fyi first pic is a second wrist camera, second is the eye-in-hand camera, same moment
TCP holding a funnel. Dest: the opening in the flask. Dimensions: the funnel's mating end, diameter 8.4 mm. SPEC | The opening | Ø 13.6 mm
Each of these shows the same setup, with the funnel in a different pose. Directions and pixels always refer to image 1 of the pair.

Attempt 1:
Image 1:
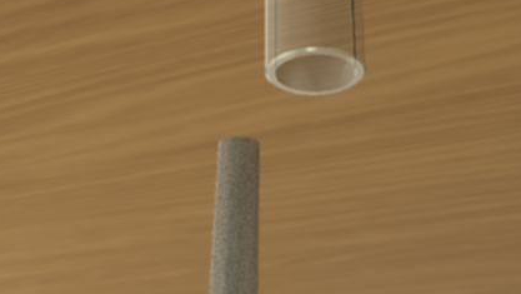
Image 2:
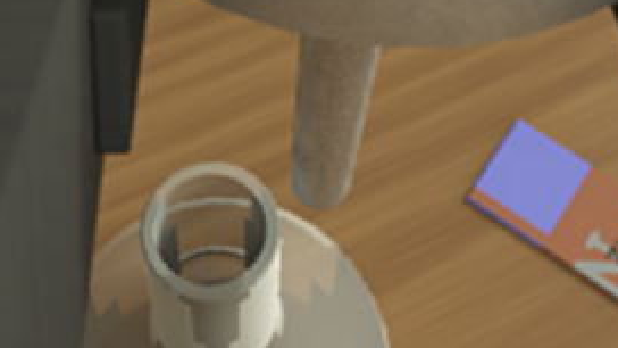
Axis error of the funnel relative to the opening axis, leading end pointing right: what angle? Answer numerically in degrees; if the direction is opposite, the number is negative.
2
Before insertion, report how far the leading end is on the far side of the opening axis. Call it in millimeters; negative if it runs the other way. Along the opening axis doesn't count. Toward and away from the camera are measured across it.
1
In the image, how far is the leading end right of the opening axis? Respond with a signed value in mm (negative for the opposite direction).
-13

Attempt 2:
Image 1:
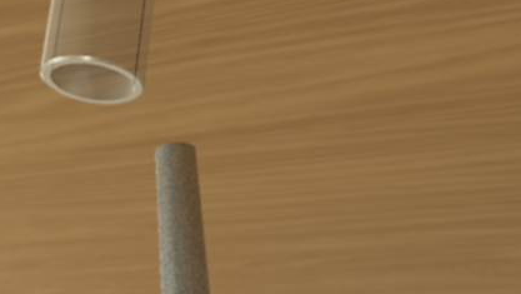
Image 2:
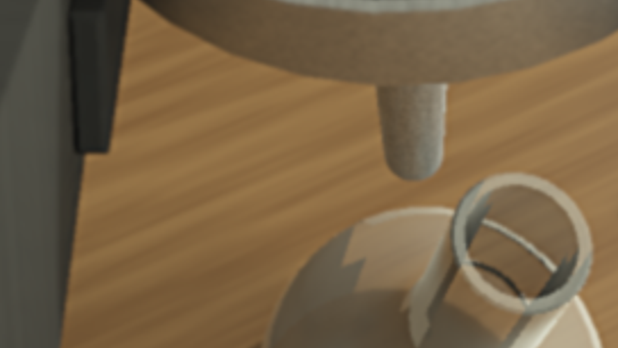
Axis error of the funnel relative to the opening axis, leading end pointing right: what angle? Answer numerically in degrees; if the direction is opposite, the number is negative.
-9
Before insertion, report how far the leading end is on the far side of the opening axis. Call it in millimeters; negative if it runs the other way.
4
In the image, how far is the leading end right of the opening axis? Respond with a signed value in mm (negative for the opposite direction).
15
